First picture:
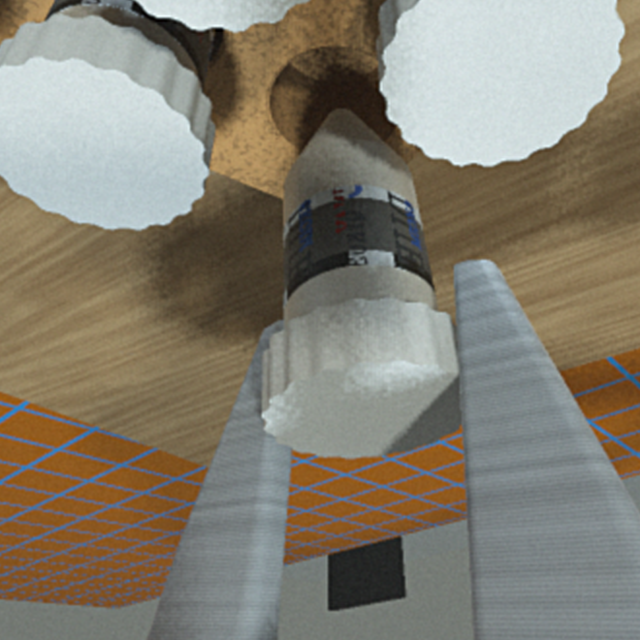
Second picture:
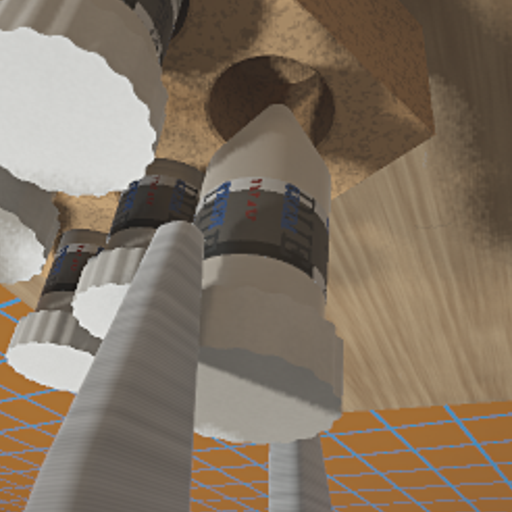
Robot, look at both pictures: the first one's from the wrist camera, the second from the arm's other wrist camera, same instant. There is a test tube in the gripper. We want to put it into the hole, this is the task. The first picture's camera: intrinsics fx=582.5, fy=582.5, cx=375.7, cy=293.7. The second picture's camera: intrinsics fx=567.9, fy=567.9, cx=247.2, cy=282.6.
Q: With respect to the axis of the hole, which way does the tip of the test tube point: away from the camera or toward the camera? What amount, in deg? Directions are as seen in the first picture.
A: Away, 2°
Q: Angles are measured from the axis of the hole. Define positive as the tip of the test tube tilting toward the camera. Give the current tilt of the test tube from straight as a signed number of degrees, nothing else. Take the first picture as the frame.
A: -2
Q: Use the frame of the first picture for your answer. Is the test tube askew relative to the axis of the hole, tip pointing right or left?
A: Left
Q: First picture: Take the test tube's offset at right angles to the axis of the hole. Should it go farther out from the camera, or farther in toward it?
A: Farther in toward the camera, 1.6 mm.
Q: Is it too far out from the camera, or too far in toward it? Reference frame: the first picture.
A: Too far out from the camera, 1.6 mm.
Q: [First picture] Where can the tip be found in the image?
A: (341, 120)
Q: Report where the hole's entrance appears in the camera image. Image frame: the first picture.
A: (336, 110)
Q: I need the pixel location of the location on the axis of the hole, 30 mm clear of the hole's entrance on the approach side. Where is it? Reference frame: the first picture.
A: (338, 215)
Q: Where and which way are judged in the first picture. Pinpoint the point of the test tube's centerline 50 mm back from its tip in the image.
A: (361, 313)
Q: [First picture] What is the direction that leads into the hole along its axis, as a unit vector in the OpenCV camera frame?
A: [-0.05, -0.81, 0.58]
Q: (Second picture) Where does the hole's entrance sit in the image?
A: (270, 114)
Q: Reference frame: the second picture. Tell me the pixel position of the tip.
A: (278, 115)
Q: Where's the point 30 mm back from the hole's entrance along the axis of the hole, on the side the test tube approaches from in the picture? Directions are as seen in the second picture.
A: (258, 217)
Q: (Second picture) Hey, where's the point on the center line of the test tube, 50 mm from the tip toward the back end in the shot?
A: (250, 302)
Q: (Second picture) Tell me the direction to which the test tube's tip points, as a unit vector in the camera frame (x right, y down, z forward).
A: [0.12, -0.79, 0.60]
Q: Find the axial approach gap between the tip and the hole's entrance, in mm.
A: 1.2 mm
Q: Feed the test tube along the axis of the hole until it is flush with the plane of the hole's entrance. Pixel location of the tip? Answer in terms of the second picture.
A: (278, 112)
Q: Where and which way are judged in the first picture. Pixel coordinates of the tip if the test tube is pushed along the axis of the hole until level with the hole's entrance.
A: (341, 116)
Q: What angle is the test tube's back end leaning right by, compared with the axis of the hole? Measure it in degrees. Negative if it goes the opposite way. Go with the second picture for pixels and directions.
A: -1
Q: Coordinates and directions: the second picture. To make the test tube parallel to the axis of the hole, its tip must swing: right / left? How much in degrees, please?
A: Left, 1°
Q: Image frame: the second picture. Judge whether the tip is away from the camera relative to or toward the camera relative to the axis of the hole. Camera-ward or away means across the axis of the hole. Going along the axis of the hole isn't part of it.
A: Toward
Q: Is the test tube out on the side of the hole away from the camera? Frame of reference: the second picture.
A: No
